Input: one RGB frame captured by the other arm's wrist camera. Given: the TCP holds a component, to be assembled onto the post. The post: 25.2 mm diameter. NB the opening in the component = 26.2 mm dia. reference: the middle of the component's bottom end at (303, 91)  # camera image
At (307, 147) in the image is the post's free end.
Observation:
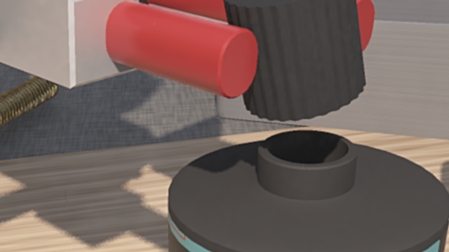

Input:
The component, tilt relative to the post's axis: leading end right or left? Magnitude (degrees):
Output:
right, 11°
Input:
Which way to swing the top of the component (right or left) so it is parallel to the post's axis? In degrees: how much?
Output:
right, 11°
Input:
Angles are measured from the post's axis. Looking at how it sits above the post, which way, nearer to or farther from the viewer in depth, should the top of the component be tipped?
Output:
Away from the viewer
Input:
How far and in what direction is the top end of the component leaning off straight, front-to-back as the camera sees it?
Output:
7° toward the camera
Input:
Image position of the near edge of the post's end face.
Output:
(306, 167)
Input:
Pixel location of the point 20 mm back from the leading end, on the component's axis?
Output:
(291, 16)
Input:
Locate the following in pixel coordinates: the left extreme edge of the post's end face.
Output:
(260, 146)
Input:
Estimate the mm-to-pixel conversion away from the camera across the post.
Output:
1.5
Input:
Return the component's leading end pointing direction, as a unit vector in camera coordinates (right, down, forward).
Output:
[0.28, 0.79, 0.54]
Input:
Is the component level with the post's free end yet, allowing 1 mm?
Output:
no
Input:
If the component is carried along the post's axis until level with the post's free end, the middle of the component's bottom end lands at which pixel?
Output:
(300, 147)
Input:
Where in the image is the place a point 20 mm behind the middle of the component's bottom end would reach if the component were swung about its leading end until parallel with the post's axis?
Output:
(308, 11)
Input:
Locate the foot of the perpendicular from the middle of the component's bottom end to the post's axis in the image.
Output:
(311, 91)
